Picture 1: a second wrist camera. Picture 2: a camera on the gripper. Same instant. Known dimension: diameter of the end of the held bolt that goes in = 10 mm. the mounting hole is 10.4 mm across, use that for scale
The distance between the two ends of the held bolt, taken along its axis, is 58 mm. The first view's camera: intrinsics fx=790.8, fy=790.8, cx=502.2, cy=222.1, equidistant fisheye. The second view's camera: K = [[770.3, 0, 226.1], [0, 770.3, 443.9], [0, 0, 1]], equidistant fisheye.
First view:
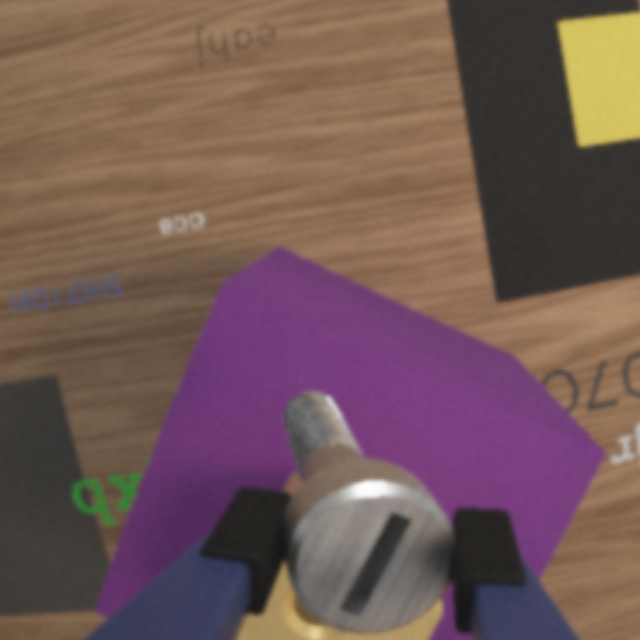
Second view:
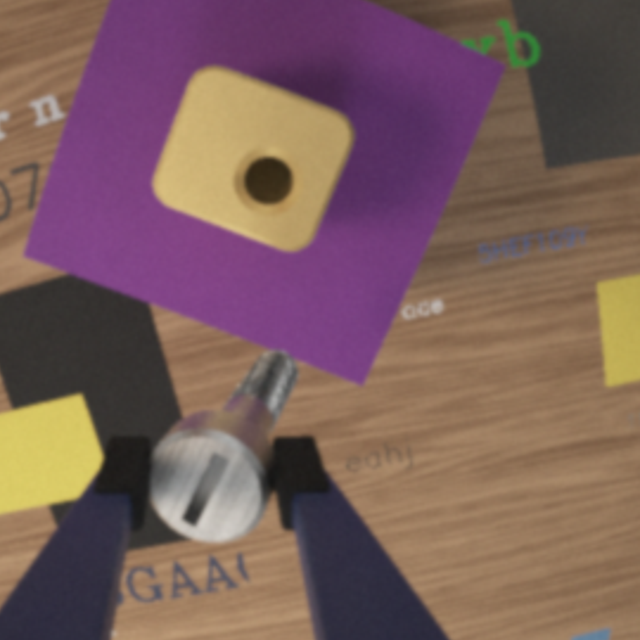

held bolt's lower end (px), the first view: (310, 416)
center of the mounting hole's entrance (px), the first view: (319, 610)
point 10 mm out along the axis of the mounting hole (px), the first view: (317, 636)
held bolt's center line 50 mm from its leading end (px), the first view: (361, 535)
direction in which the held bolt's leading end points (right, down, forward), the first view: [-0.34, -0.05, 0.94]
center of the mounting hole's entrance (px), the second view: (268, 181)
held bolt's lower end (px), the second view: (276, 370)
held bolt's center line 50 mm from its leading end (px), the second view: (218, 467)
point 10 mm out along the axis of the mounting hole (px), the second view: (267, 184)
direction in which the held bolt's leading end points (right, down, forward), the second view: [0.24, -0.39, 0.89]
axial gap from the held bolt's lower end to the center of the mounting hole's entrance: 2 mm
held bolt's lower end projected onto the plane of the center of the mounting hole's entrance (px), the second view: (276, 367)
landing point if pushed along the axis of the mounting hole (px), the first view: (311, 413)
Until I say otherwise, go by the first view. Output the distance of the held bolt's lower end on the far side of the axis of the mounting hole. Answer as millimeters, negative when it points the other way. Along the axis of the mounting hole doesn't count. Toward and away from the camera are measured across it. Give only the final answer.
-40
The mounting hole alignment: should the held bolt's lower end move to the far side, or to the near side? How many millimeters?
far side, 40 mm
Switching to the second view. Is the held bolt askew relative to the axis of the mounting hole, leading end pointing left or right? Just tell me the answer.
right
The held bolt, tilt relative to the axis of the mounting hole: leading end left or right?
right
